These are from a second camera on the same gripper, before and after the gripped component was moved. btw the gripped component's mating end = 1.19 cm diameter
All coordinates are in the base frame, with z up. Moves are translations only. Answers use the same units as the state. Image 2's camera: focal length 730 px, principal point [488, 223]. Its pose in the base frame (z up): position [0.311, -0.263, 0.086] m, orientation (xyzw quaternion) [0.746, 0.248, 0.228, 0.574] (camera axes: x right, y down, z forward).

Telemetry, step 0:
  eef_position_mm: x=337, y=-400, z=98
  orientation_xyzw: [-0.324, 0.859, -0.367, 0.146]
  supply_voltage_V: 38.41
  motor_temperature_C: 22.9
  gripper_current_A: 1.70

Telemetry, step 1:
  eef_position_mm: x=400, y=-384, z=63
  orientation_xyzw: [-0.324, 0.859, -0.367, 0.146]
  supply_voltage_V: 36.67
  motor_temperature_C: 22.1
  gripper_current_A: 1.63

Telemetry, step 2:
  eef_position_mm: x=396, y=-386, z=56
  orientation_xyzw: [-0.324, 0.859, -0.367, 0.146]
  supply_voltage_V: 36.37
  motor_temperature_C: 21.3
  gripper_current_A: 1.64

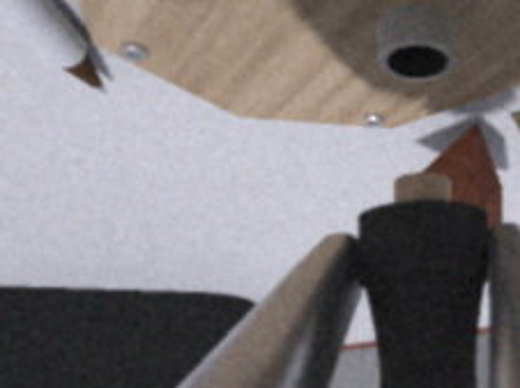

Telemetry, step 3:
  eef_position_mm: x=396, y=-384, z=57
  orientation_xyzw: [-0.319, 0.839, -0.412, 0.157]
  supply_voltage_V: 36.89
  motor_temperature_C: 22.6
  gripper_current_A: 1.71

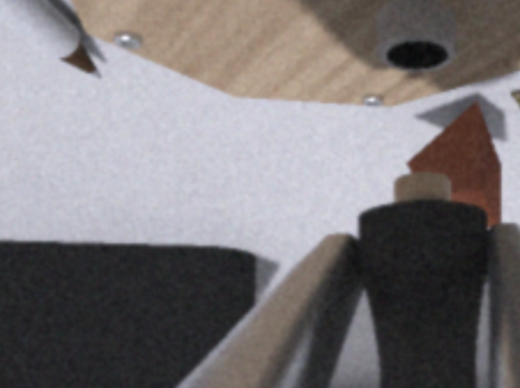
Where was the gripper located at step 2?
x=396, y=-386, z=56
